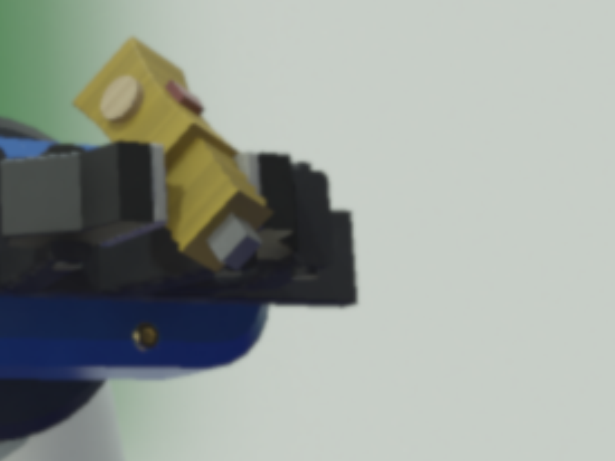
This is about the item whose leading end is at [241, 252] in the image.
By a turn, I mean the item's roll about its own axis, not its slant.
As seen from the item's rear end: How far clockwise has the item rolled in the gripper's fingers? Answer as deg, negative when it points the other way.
-25
